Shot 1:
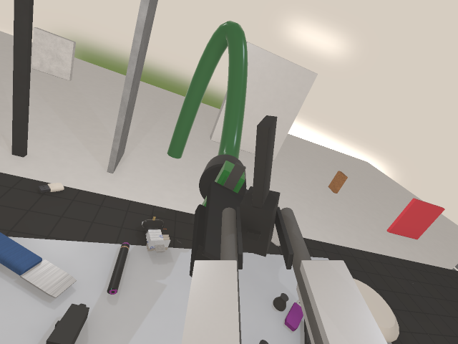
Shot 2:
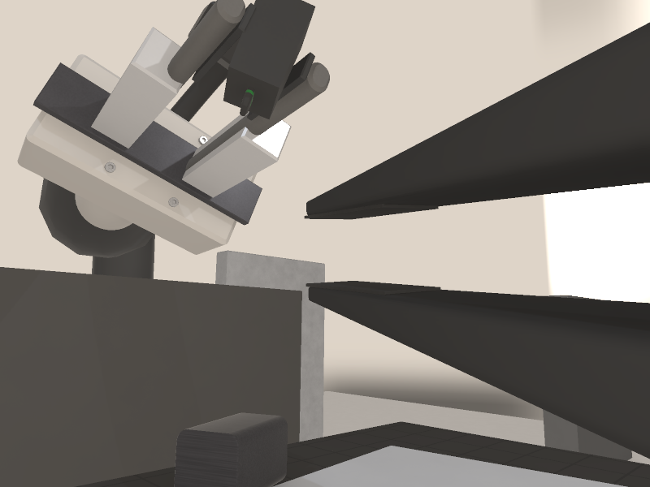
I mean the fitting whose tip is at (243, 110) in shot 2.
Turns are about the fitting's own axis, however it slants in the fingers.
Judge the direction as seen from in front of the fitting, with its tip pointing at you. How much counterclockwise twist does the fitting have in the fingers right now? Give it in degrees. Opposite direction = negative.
22

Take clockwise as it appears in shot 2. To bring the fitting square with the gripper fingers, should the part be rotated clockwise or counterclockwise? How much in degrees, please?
Clockwise, 22°

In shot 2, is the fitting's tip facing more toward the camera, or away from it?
Toward

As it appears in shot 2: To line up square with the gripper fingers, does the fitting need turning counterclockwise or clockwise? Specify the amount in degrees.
Clockwise, 22°

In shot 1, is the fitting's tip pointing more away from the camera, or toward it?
Away

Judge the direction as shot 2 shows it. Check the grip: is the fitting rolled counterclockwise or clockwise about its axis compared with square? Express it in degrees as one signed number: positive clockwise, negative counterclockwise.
-22
